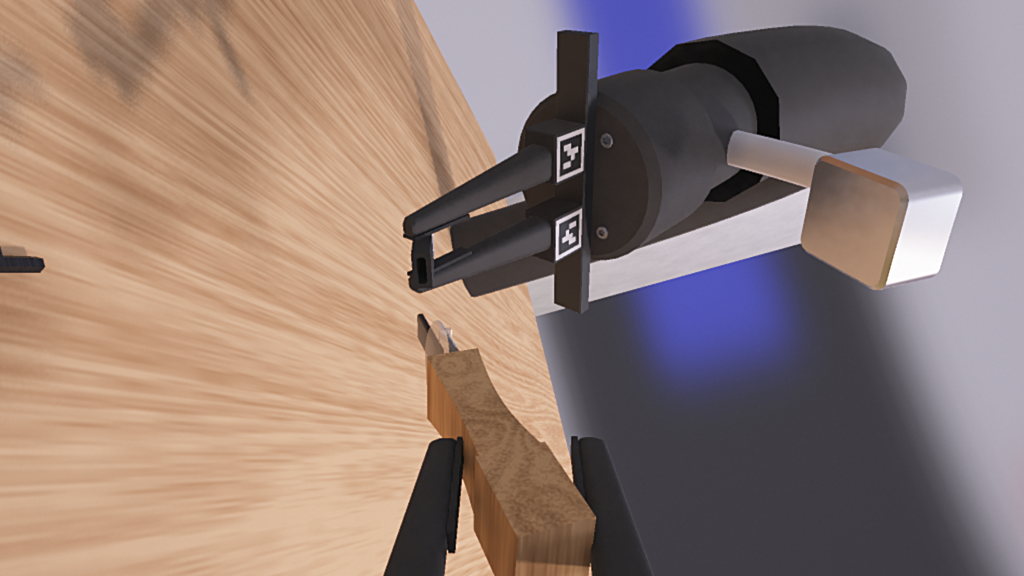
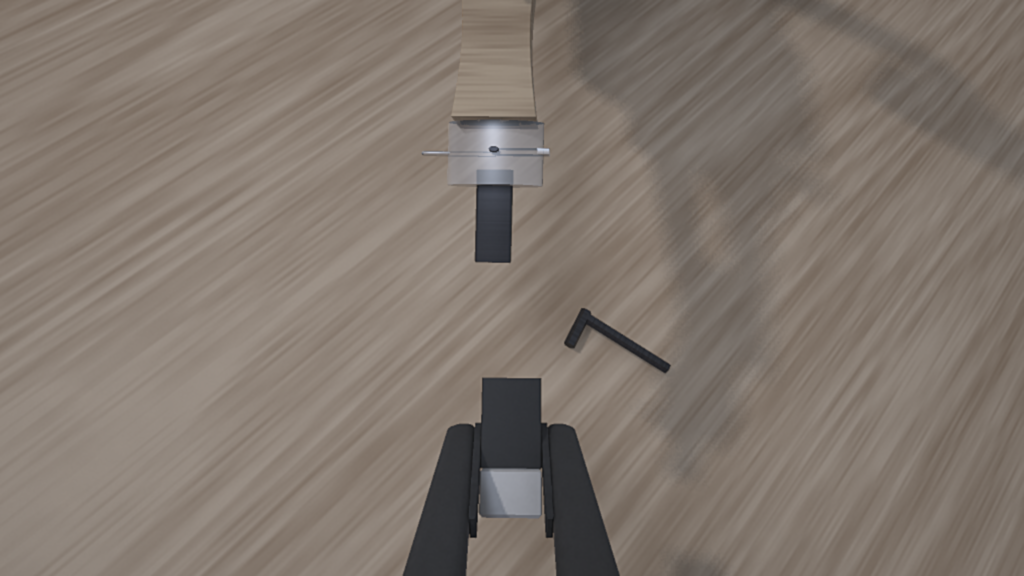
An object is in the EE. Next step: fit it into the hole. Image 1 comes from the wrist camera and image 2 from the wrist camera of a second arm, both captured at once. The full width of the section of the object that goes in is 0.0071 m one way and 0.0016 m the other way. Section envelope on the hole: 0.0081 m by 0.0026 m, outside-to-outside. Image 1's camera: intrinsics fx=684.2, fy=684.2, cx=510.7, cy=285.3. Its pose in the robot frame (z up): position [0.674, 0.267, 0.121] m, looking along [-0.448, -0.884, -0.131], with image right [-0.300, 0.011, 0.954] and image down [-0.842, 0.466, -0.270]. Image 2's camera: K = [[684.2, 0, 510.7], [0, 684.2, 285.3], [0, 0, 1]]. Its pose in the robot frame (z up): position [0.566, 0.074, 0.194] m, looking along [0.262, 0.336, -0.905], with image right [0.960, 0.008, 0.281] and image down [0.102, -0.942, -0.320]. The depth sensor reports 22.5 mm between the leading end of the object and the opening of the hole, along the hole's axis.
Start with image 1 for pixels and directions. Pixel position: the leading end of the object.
(420, 325)

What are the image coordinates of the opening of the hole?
(421, 270)

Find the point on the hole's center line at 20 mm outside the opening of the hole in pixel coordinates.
(418, 306)

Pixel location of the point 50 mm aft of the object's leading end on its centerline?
(489, 450)

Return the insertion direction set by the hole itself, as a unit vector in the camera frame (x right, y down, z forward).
[-0.08, -0.46, 0.88]

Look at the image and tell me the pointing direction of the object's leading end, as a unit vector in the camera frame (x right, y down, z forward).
[-0.37, -0.41, 0.83]

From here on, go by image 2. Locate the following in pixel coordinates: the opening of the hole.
(511, 379)

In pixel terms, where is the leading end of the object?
(492, 262)

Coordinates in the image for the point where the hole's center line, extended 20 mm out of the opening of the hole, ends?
(513, 275)

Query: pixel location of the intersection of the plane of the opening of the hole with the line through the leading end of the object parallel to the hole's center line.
(490, 379)

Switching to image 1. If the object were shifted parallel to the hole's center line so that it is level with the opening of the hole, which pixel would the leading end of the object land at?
(423, 283)

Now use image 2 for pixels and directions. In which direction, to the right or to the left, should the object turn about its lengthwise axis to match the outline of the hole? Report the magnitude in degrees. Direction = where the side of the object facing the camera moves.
Right, 4°

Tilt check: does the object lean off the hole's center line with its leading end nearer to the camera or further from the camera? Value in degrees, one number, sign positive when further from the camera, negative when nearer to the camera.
17

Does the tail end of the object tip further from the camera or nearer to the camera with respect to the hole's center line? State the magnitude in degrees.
Nearer, 17°

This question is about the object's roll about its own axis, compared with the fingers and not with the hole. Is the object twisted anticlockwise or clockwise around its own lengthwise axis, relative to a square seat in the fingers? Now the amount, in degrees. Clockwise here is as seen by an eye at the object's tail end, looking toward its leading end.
Clockwise, 3°
